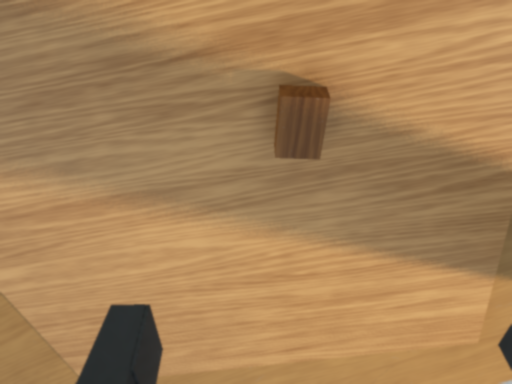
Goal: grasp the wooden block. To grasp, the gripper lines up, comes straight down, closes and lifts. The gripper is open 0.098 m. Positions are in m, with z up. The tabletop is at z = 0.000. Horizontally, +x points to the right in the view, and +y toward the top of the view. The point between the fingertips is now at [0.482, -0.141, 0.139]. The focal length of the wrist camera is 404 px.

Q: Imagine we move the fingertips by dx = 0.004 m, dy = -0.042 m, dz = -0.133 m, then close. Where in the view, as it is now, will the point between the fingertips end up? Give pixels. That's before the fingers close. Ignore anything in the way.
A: [297, 171]

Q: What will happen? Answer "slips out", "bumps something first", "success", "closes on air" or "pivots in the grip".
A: closes on air

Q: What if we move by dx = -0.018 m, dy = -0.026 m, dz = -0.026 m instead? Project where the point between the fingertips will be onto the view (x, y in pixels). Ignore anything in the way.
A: [265, 303]

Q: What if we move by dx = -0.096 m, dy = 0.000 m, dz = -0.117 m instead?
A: [108, 121]

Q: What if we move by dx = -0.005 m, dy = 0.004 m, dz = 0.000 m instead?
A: [317, 316]

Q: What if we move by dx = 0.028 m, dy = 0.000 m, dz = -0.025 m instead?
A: [406, 256]

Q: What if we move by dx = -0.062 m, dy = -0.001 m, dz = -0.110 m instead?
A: [172, 130]
